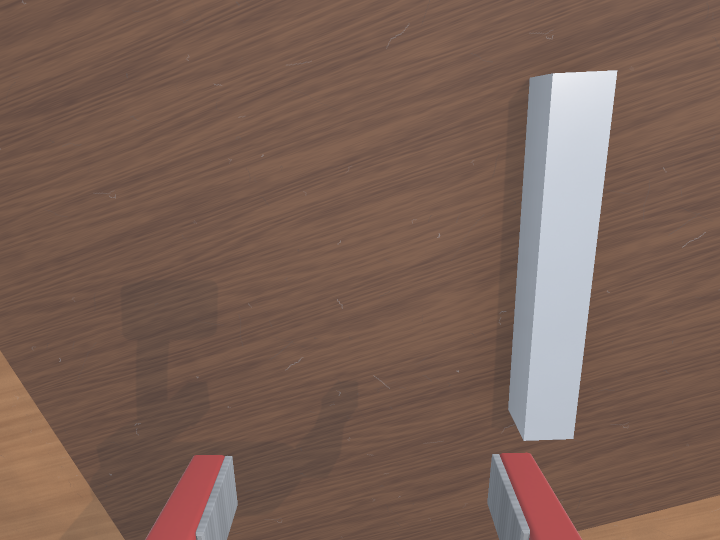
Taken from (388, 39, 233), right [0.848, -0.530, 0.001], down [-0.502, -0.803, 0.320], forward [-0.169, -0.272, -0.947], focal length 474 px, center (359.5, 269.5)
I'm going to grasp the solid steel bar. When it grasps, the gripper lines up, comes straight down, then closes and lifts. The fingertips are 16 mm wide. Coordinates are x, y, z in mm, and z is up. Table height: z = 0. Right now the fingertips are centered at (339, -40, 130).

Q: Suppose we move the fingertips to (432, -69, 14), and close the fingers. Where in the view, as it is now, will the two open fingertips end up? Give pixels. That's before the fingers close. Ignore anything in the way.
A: (485, 260) and (626, 259)

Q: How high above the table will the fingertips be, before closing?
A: 14 mm

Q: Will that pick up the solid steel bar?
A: Yes.
